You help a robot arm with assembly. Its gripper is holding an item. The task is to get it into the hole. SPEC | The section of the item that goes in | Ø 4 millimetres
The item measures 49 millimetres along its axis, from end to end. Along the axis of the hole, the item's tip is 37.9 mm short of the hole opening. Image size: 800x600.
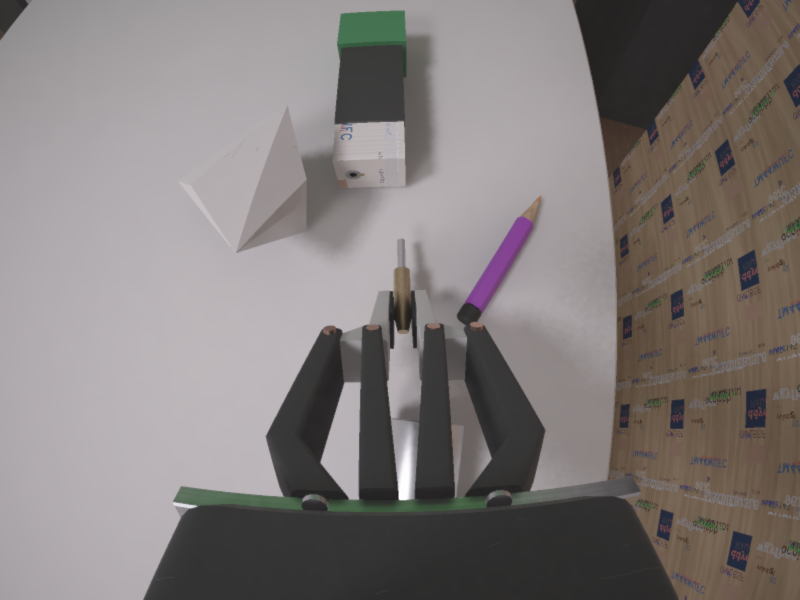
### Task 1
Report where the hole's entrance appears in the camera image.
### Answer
(353, 174)
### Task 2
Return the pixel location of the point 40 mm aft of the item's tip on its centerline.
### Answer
(402, 312)
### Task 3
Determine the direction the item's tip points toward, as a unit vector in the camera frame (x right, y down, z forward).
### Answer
[-0.02, -0.90, 0.43]
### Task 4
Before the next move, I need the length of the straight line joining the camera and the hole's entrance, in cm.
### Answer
22.5 cm
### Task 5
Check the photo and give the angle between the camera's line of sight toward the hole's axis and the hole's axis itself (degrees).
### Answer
57.4°
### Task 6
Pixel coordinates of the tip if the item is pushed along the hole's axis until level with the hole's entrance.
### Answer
(399, 175)
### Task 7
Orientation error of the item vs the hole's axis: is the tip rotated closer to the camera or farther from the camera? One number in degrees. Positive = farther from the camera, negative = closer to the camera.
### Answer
+10.8
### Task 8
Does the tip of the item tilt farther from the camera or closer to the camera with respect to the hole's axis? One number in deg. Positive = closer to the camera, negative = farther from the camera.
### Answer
-10.8
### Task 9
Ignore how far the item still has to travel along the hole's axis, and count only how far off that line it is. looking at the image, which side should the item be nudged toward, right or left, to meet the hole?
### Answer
left
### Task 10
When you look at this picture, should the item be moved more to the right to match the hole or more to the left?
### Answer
left
